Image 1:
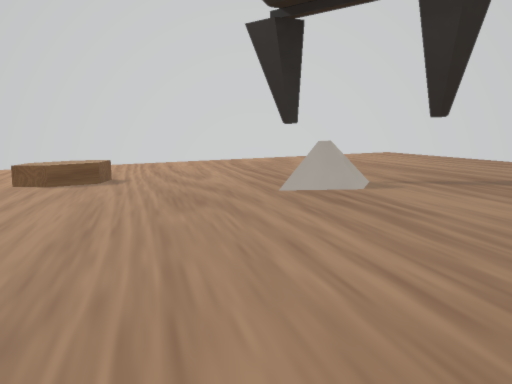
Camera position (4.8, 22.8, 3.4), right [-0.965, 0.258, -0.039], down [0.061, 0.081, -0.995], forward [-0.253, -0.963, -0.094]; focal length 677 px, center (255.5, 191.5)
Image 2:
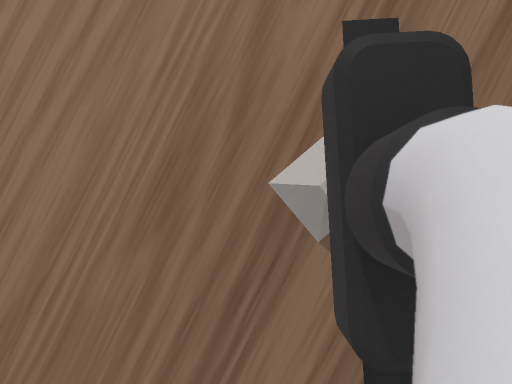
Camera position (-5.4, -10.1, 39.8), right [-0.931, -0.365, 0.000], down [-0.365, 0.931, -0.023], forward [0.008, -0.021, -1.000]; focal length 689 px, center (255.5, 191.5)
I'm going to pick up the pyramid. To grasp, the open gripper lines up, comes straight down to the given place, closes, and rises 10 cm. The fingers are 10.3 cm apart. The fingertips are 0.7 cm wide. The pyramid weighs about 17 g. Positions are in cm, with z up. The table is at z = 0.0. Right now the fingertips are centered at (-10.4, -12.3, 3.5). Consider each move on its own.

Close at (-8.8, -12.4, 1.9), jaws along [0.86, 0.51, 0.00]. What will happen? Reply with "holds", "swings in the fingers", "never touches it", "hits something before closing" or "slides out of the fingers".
slides out of the fingers

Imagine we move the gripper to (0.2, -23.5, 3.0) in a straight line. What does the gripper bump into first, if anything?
Nothing

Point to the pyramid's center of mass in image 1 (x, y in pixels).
(325, 172)

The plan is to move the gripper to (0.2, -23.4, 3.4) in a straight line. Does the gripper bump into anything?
No.
